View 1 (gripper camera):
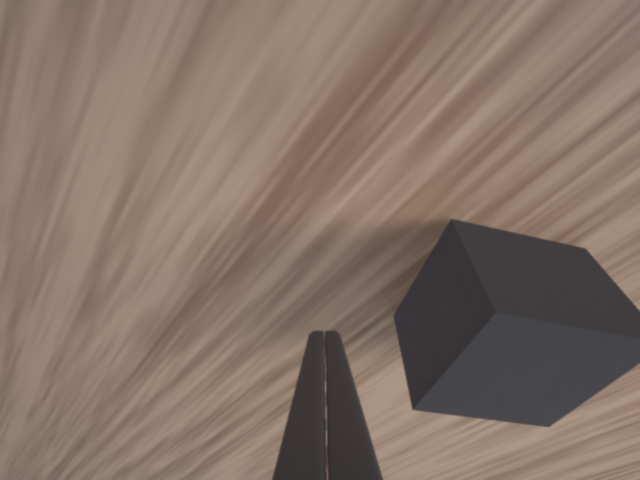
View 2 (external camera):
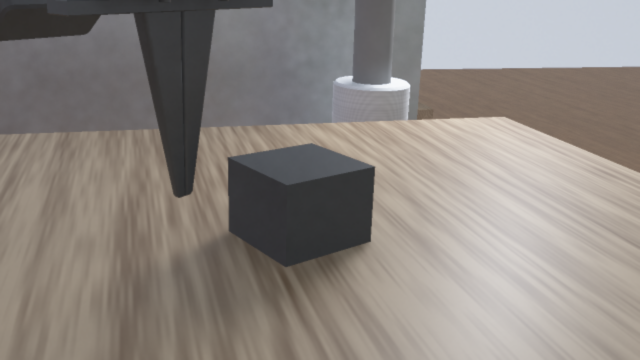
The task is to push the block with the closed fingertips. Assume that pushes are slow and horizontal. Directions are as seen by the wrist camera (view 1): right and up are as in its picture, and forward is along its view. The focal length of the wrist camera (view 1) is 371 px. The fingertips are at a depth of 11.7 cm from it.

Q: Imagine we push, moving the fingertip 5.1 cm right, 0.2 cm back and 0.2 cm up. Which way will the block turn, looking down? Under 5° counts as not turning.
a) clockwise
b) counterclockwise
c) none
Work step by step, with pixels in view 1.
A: The push goes from (324, 333) to (486, 327).
In view 1, it goes mostly right.
The center of mass is at (501, 326). Projected to the push's height, it's at (519, 364).
The push's line passes above the center of mass.
Pushing right, above the center of mass, turns it clockwise.
Answer: a
